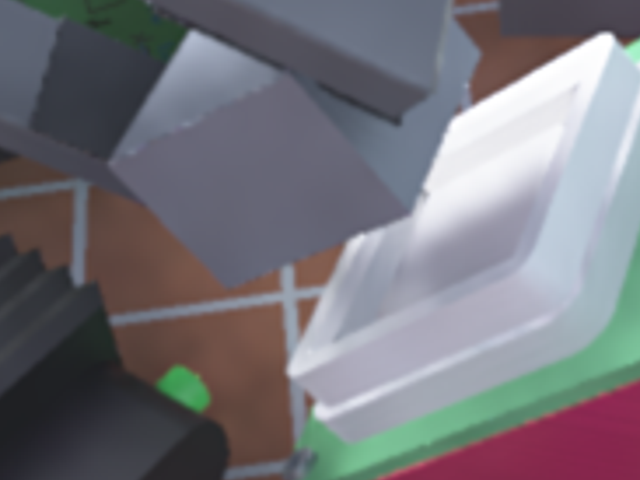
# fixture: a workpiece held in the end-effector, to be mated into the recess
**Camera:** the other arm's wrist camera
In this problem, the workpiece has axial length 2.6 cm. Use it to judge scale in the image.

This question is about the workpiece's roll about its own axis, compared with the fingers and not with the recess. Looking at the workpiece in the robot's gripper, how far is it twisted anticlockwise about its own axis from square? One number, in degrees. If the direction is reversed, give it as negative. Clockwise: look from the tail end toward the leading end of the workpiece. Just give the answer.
11.6
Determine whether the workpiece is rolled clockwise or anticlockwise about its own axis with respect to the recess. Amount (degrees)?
Anticlockwise, 2.0°
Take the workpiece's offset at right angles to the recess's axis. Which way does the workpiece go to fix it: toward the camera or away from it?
Away from the camera, 4.0 mm.
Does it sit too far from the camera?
No.
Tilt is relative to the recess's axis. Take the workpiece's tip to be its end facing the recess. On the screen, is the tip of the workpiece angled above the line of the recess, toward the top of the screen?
No
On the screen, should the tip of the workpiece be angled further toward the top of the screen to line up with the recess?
Yes
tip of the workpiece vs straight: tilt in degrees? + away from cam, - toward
+4.2°
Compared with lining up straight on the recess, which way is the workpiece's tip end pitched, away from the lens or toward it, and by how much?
Away from the lens, 4.2°
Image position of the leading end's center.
(356, 172)
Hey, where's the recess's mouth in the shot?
(449, 204)
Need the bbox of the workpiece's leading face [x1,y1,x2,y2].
[228, 54, 482, 290]
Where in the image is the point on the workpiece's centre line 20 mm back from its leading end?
(268, 72)
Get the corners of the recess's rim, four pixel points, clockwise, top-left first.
(402, 166), (577, 68), (507, 251), (320, 341)
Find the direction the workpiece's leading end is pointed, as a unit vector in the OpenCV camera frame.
[0.60, 0.68, 0.43]
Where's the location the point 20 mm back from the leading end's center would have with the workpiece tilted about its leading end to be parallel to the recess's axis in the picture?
(258, 78)
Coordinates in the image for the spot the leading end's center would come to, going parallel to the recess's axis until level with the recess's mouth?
(428, 240)
